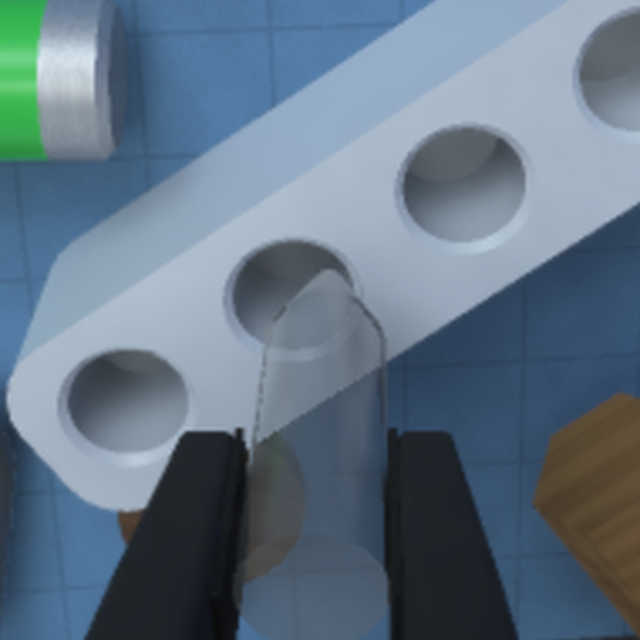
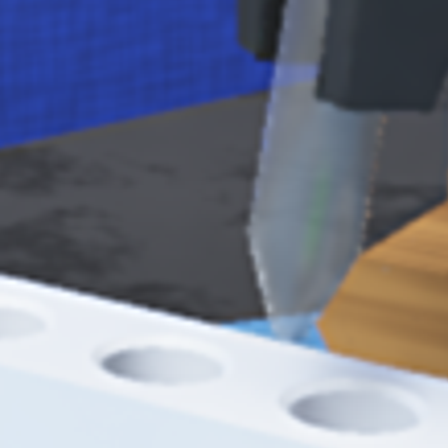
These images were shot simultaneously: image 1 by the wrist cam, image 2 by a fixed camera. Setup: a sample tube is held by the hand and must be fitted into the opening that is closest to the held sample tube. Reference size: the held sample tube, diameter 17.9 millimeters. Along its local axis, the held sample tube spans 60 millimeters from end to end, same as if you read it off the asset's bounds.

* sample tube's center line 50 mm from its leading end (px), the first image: (315, 525)
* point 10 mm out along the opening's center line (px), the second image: (355, 345)
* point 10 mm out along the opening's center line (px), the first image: (294, 332)
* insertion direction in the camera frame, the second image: [-0.02, 0.99, 0.10]
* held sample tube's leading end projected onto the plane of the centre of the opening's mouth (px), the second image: (285, 401)
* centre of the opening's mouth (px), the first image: (293, 300)
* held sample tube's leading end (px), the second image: (287, 337)
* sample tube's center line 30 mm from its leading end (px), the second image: (318, 158)
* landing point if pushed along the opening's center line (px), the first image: (325, 251)
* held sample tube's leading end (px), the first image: (328, 281)
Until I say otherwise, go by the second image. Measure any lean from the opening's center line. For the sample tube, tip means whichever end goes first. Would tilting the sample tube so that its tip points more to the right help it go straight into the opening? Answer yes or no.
yes
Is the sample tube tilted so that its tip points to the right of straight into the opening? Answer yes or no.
no
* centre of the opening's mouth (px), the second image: (353, 406)
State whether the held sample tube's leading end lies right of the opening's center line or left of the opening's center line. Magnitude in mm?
left, 11 mm
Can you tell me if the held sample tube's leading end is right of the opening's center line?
no
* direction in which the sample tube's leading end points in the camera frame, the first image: [0.00, -0.40, 0.92]
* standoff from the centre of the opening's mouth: 10 mm
